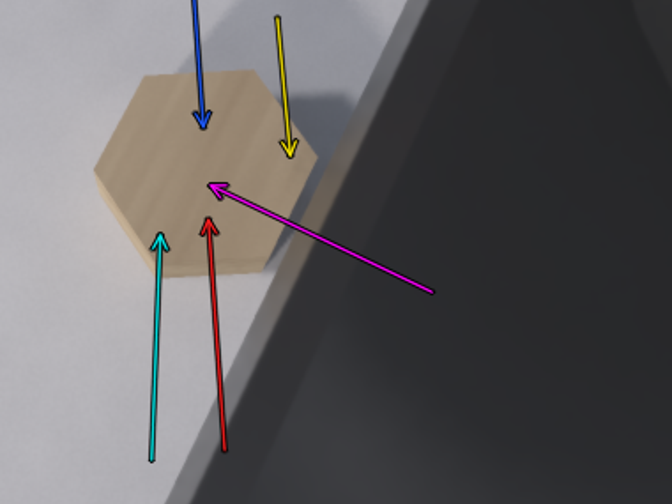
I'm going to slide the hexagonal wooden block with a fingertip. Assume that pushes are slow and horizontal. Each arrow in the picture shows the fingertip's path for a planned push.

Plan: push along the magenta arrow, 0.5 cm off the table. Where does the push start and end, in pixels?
From (432, 292) to (210, 185)

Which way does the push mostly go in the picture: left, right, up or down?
left

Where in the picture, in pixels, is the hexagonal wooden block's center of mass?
(203, 176)

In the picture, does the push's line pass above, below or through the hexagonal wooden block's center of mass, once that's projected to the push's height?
Through it

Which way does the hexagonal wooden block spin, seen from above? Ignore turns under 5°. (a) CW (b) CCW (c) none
c
